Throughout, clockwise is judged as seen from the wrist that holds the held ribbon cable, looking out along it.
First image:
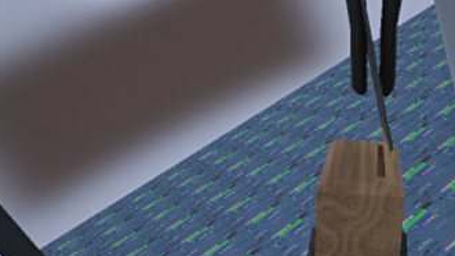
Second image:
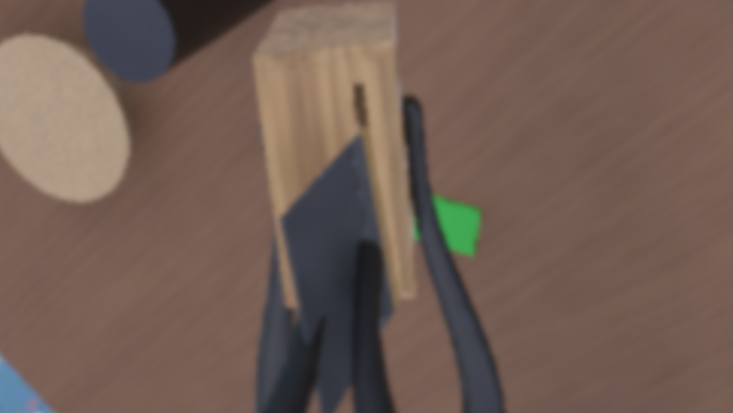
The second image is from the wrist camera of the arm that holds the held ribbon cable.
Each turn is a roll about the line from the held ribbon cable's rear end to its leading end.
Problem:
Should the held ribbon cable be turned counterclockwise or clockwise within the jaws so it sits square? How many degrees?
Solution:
clockwise, 15.1 degrees
